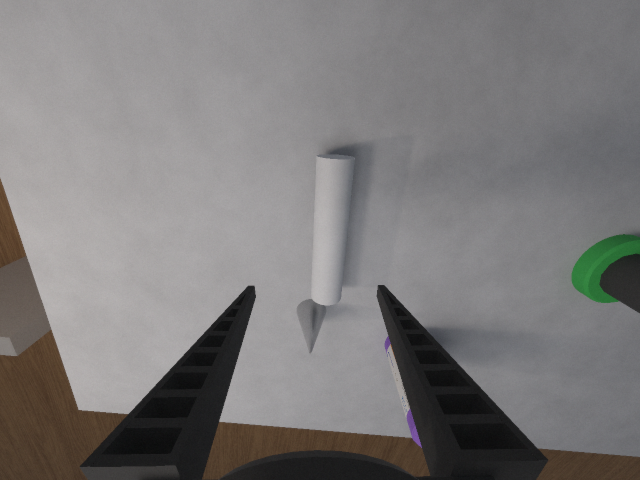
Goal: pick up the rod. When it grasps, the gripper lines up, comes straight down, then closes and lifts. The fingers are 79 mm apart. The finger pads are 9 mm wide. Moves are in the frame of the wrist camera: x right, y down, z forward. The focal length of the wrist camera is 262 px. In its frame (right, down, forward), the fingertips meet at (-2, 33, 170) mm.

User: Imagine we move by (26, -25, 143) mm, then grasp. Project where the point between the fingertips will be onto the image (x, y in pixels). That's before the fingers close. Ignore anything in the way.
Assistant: (339, 246)

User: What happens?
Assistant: It's held firmly, and lifts cleanly.
